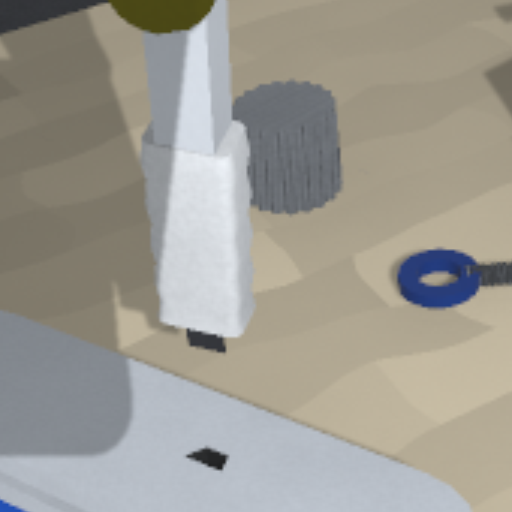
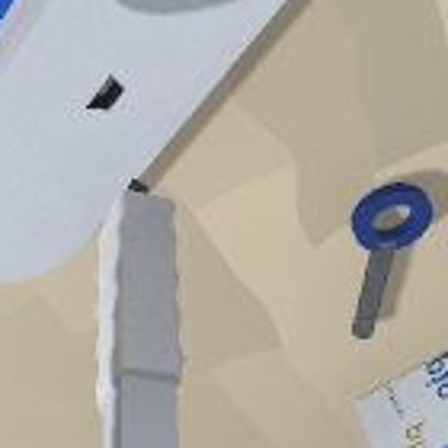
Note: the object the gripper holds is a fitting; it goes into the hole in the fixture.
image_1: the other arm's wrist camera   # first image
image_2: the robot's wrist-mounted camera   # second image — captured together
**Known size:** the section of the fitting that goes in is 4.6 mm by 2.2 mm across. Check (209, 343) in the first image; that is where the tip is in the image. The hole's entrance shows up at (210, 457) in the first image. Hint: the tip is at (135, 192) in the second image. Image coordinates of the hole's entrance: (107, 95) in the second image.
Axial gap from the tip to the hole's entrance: 16.9 mm
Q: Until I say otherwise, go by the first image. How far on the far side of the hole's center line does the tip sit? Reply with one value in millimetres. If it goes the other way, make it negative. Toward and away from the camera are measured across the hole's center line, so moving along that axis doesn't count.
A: -0.5
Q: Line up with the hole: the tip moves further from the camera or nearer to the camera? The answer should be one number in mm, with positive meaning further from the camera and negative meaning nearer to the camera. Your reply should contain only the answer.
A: 0.5
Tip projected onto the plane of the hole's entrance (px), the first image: (220, 459)
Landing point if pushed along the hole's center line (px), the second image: (104, 104)
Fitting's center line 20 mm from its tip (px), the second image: (138, 326)
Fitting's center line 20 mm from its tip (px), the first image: (199, 204)
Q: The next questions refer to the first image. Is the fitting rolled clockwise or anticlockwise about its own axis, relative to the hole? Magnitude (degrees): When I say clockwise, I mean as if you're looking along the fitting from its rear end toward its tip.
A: 19° anticlockwise
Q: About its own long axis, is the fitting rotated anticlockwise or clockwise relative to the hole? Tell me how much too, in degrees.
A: 19° anticlockwise
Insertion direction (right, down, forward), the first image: [0.00, 0.76, 0.65]
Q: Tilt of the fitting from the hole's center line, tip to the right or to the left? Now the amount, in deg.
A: 0°
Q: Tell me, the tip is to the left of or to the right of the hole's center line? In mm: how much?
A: 1.2 mm right
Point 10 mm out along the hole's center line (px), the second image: (125, 145)
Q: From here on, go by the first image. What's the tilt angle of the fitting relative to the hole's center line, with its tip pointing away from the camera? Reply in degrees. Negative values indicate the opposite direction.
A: 13
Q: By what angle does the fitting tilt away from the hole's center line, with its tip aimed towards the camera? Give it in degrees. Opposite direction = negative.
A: -13
